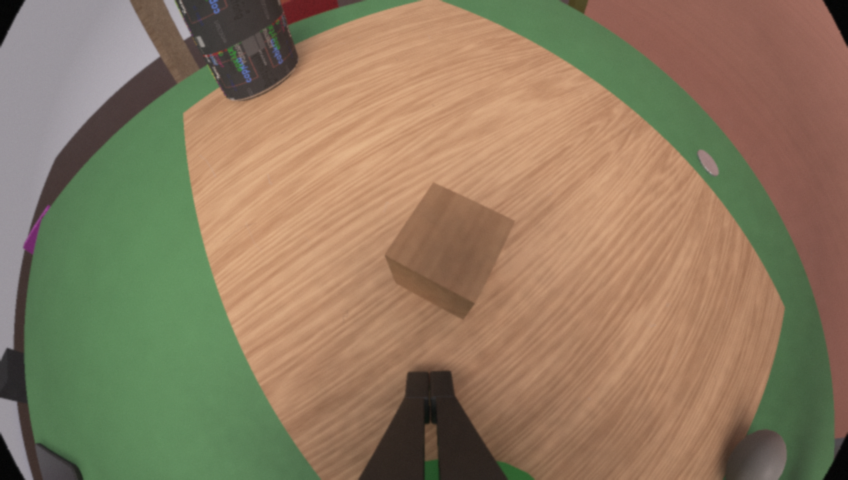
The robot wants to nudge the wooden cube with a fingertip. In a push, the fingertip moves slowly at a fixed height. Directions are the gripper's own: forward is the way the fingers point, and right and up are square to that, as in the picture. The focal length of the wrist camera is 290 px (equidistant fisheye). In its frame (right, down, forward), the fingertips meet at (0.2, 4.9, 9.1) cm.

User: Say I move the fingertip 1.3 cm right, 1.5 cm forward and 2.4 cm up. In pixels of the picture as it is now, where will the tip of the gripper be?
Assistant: (463, 305)

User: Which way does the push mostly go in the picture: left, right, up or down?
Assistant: up

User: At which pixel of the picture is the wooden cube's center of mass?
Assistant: (449, 255)

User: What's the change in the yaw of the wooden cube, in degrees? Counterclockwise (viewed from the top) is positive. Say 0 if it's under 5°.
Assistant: 18

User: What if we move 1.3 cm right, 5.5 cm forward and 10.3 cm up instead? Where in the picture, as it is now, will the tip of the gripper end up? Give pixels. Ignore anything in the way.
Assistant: (449, 116)

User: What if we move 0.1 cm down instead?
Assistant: (429, 386)

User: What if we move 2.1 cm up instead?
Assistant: (427, 329)

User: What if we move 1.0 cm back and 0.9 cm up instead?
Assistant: (430, 378)

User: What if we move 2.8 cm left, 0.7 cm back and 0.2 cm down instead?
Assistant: (346, 398)
